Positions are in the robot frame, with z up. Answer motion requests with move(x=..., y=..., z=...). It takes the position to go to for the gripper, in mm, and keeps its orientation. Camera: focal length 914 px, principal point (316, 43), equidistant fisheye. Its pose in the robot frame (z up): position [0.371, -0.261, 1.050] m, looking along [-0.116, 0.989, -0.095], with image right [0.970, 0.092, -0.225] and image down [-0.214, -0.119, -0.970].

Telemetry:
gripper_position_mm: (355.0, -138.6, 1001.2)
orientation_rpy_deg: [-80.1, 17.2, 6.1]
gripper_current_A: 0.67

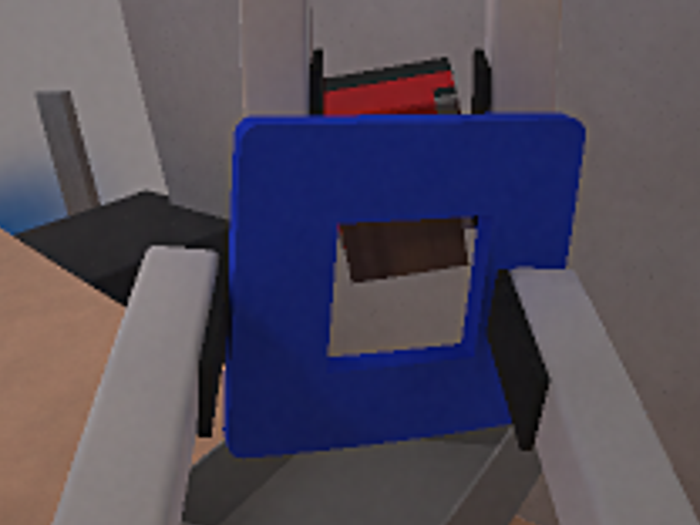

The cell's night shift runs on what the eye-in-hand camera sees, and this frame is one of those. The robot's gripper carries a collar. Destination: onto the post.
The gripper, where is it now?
(355.0, -138.6, 1001.2)

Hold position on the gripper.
move(x=355.0, y=-138.6, z=1001.2)
